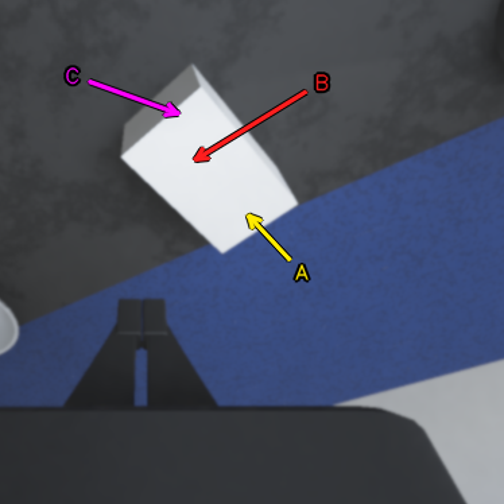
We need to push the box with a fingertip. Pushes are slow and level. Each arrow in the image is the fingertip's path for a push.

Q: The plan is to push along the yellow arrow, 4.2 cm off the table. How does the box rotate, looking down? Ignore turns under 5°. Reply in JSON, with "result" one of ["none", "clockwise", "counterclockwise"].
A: {"result": "none"}
